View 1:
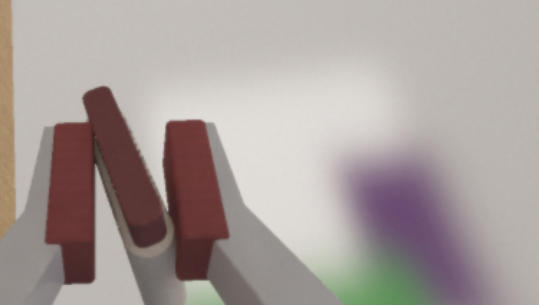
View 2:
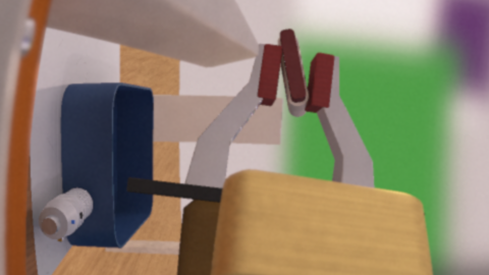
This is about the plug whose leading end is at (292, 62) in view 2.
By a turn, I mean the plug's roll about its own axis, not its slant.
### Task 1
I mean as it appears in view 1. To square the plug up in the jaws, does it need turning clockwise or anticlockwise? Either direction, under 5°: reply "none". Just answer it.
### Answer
Clockwise
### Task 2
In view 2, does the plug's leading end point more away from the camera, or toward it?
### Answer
Toward
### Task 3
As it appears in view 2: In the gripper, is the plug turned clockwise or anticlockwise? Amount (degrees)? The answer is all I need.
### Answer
Anticlockwise, 17°
